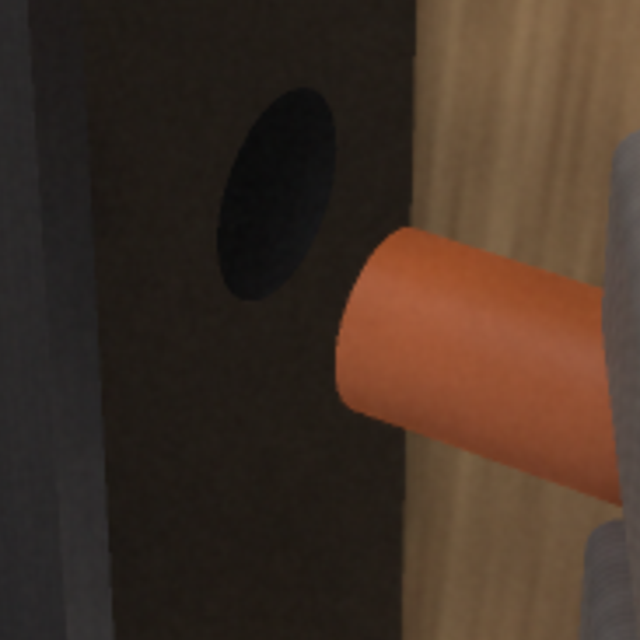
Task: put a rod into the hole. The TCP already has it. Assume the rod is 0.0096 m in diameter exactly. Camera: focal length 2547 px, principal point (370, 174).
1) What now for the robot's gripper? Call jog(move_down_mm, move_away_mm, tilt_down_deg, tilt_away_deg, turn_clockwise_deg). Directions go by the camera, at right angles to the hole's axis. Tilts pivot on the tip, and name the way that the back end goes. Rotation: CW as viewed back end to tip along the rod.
jog(-4.3, 5.2, 0, 0, 0)
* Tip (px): (385, 319)
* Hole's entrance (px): (278, 195)
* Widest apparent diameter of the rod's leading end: 192 px
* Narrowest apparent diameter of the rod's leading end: 79 px
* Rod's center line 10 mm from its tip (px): (564, 380)
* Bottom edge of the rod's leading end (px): (355, 410)
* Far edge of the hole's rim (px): (325, 212)
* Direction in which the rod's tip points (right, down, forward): [-0.86, -0.27, 0.44]
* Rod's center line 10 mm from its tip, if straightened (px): (564, 380)
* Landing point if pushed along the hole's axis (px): (208, 258)
